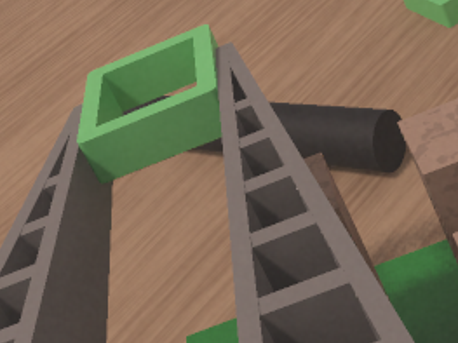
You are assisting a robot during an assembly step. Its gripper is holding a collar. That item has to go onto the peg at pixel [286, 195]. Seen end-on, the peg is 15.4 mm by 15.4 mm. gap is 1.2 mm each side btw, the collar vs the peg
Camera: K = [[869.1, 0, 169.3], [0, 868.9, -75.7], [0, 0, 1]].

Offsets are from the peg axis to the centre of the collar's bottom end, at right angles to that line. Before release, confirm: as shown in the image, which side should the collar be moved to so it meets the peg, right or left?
Right
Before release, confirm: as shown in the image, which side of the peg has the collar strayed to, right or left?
Left
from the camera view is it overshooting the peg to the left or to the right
to the left
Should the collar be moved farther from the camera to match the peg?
No
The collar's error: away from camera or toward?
Away from the camera.
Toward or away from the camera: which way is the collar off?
Away from the camera
